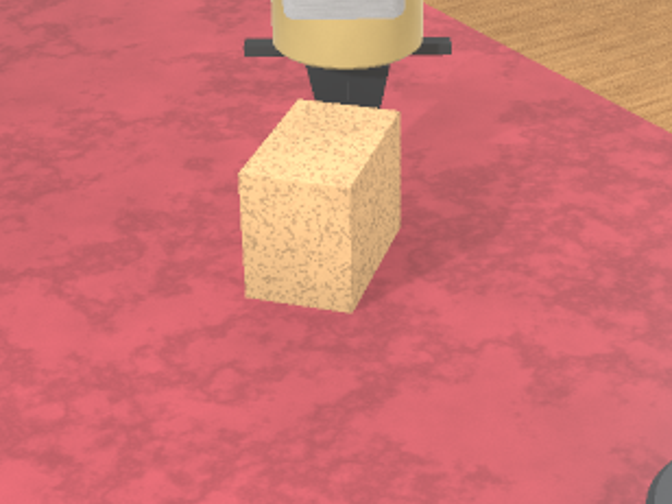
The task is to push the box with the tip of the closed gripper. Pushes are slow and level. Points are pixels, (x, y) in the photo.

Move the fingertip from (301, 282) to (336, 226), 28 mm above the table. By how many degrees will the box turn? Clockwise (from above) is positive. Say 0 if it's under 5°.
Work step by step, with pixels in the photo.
In the photo, it goes mostly up.
The center of mass is at (324, 202). Projected to the push's height, it's at (324, 210).
The push's line passes right of the center of mass.
Pushing up, right of the center of mass, turns it counterclockwise.
Answer: -19
